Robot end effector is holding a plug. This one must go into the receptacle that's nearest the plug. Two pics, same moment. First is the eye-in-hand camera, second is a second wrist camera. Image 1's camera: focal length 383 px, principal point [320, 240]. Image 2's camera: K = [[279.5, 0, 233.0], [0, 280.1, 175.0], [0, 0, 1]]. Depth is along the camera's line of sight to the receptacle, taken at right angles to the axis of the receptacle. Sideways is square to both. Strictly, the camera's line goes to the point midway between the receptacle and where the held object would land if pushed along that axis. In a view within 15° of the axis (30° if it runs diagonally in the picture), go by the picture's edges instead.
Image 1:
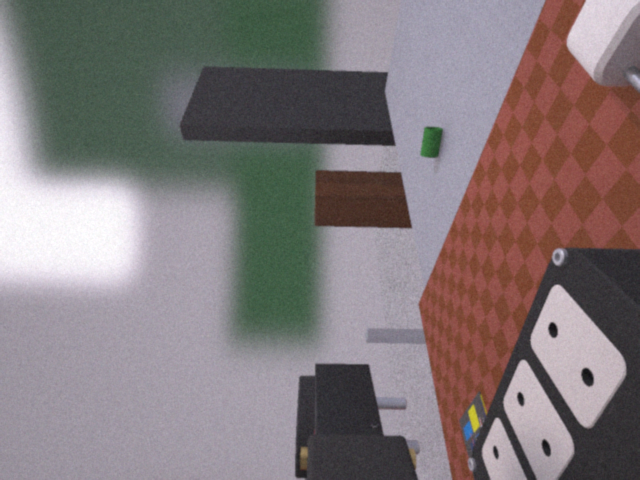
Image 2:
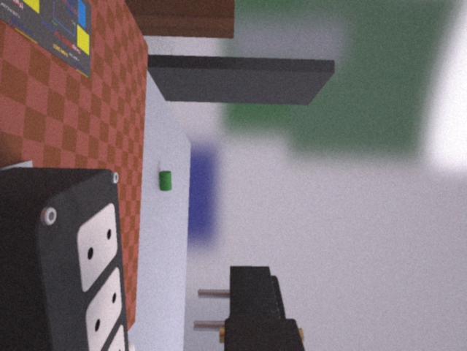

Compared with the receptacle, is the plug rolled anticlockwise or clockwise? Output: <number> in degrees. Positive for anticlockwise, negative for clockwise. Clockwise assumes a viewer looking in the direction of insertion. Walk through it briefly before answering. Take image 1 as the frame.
Across its leading end, its midline runs from [404, 399] to [419, 452]
Matched to the receptacle, that would run from [405, 396] to [419, 456]
So it's rolled about 9° anticlockwise
So: 9

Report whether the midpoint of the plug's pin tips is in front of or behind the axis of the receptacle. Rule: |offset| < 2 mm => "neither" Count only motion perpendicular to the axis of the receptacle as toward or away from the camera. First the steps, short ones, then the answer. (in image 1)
Image 1: leading end at [411, 424], receptacle at [532, 422]
Image 2: leading end at [195, 308], receptacle at [106, 310]
Let g be the gap along the axis, d the offset away from image 1's camera, and s the offset downward in image 1
s ≈ 1.2 mm
In image 1 it looks 39.0 mm out along the axis: 0.88 g + 0.47 d = 39.0
In image 2 it looks -1.3 mm across the axis (down is positive): -1.0 d + 0.1 s = -1.3
Solving: g = 43.6 mm, d = 1.4 mm
So: neither
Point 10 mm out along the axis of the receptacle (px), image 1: [505, 421]
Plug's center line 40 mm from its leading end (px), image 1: [300, 422]
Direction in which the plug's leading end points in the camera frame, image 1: [1.00, 0.02, 0.02]
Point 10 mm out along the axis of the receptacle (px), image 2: [127, 310]
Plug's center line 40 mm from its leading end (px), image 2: [277, 309]
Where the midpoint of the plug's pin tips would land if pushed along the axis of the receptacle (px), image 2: [106, 307]
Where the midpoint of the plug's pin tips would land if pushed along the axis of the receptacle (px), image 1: [531, 425]

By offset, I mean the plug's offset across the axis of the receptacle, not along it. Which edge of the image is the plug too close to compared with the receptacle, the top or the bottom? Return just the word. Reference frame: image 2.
top

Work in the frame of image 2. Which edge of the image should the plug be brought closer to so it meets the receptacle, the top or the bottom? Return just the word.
bottom
